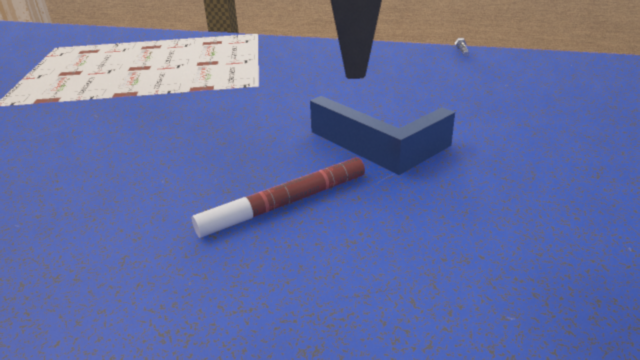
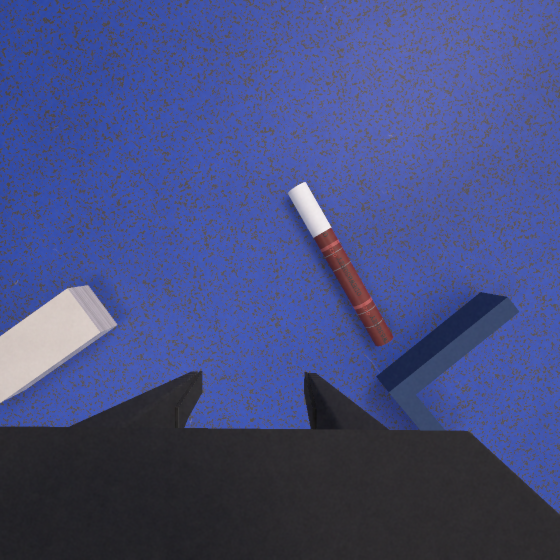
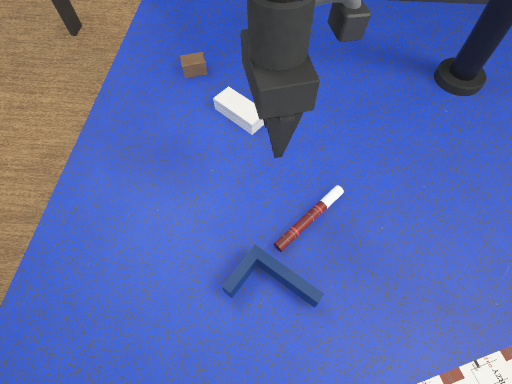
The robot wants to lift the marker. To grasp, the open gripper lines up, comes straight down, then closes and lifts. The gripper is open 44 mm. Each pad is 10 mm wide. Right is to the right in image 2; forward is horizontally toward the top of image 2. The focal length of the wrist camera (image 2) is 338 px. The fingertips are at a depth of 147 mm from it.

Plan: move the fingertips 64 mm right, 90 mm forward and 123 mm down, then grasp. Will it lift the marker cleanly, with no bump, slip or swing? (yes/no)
no

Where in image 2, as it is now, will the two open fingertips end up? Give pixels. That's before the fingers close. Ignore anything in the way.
(318, 209) and (374, 210)
